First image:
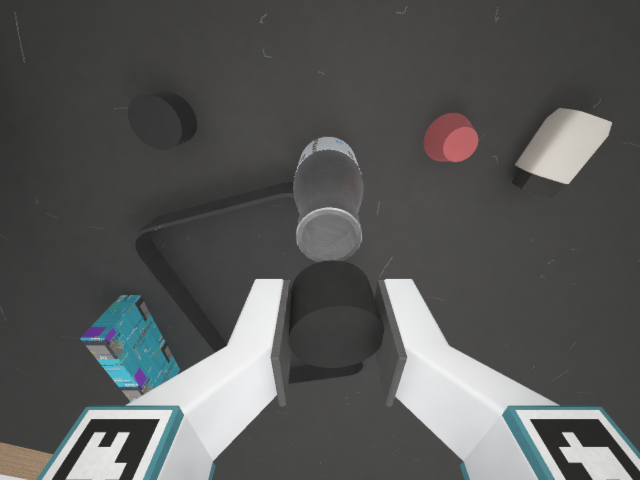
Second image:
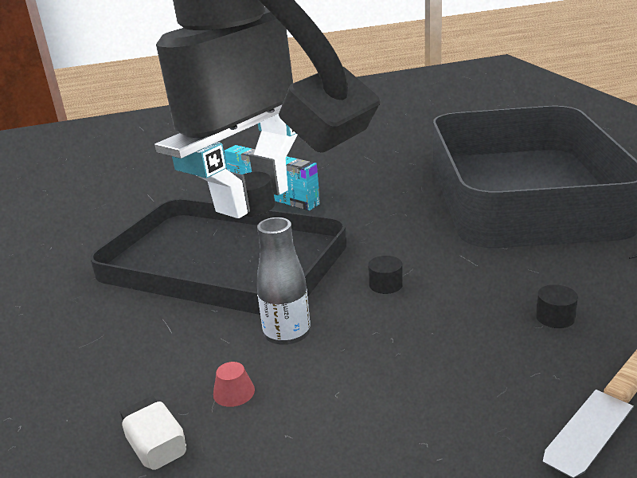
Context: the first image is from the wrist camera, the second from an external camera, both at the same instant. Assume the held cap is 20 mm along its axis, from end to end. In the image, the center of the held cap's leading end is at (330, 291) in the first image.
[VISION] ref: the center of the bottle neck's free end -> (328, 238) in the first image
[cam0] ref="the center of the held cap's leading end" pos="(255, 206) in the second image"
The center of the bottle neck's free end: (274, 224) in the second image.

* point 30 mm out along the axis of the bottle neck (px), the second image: (269, 184)
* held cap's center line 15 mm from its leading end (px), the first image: (335, 326)
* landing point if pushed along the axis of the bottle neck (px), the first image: (330, 271)
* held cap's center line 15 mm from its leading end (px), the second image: (251, 187)
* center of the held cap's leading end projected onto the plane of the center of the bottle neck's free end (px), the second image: (257, 220)
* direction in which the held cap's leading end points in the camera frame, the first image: [-0.06, -0.54, 0.84]

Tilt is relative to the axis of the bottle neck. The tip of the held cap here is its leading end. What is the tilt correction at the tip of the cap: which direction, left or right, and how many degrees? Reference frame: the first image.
Right, 5°

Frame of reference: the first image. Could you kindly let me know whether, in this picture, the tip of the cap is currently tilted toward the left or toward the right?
The tip is tilted toward the left.
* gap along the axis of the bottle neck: 10.7 mm

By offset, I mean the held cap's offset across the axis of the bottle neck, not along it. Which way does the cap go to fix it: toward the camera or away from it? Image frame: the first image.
Toward the camera, 15.0 mm.

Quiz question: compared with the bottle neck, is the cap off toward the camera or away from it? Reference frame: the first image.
Away from it

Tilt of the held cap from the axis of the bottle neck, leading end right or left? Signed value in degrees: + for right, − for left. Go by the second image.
3

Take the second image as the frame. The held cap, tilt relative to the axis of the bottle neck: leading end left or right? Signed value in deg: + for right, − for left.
3

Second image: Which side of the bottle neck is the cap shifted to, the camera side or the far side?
The far side, 10.4 mm.

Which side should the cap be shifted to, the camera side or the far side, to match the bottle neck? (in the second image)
The camera side, 10.4 mm.
